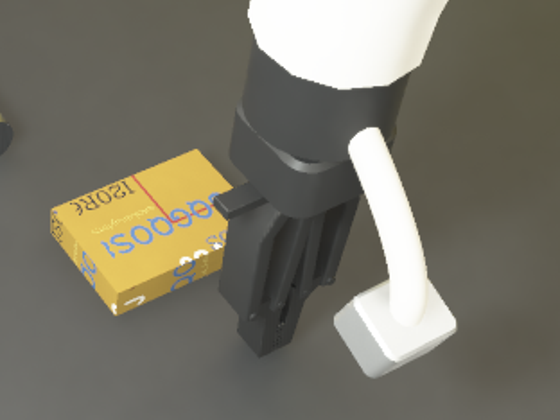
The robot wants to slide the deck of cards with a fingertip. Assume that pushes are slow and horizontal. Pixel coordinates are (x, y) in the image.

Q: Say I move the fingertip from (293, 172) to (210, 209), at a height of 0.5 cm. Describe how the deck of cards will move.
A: It slides along with almost no turn.
